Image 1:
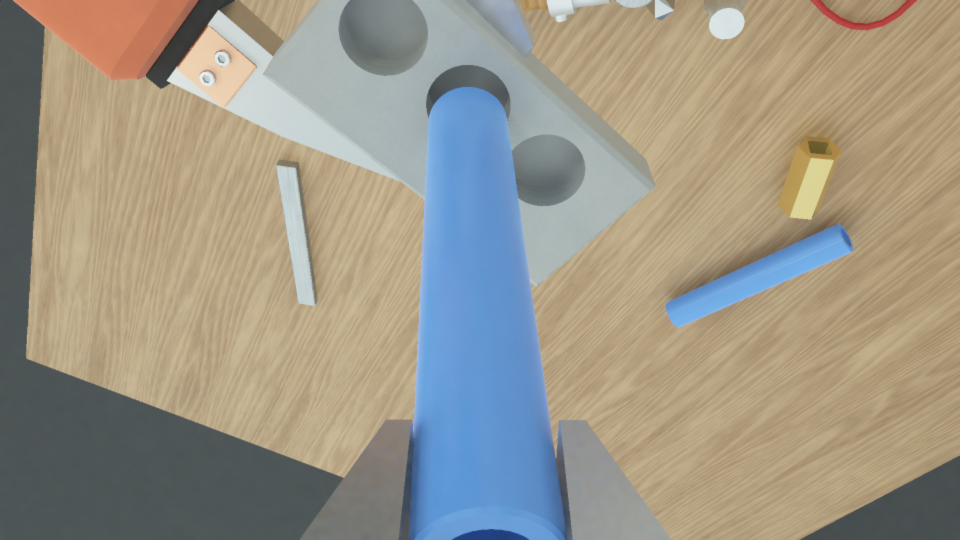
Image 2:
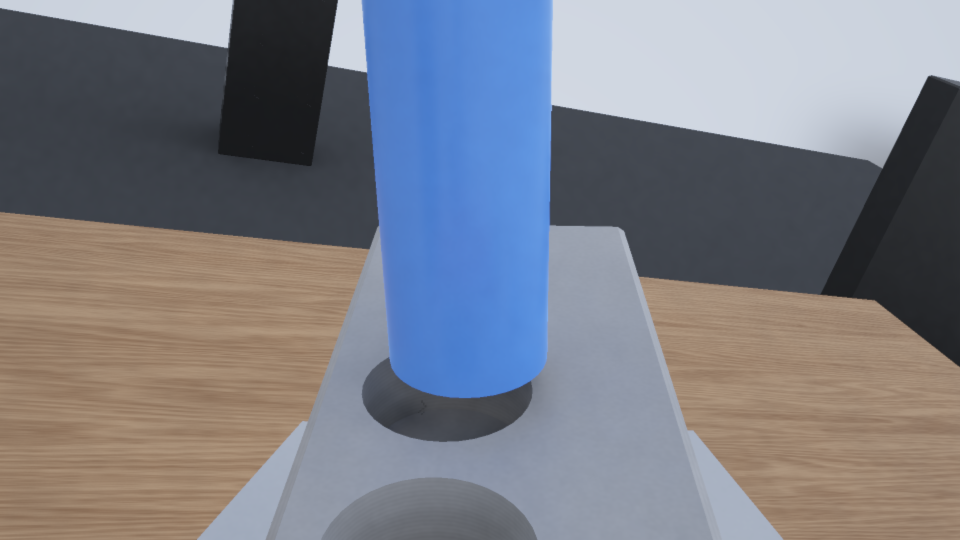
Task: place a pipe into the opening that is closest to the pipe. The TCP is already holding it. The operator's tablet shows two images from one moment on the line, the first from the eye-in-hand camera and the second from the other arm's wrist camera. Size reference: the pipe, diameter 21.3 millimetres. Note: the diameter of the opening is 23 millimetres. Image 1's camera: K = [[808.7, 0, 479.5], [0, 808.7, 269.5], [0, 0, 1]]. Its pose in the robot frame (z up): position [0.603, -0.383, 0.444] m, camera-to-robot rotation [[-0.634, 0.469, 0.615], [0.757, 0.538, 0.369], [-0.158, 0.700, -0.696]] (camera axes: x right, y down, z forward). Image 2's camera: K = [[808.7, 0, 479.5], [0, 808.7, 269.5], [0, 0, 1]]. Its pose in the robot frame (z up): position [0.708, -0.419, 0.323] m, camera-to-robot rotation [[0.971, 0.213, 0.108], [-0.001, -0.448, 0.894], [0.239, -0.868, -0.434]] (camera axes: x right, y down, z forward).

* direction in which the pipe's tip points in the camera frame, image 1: [-0.03, -0.57, 0.82]
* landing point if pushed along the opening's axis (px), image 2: (468, 378)
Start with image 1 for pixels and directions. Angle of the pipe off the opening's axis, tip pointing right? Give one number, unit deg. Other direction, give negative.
-2
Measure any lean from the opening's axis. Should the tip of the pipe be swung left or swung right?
It should be swung right.
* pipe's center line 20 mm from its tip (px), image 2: (464, 215)
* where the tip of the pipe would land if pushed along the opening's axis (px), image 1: (468, 118)
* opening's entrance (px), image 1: (468, 105)
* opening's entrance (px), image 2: (447, 387)
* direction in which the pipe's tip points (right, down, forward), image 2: [0.02, 0.91, 0.42]
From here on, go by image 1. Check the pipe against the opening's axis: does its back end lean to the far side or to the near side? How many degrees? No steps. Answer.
0°
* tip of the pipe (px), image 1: (467, 124)
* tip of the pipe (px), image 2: (468, 353)
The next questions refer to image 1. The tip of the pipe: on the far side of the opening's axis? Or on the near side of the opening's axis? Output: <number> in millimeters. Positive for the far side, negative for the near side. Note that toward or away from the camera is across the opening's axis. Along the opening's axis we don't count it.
3.6
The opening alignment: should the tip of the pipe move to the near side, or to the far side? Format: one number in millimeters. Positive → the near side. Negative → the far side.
3.6
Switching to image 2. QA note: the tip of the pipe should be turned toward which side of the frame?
Left
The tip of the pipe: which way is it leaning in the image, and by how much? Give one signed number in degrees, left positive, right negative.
-2°
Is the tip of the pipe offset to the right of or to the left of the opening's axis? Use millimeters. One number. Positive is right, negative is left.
2.9
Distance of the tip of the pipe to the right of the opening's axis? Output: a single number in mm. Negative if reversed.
2.9
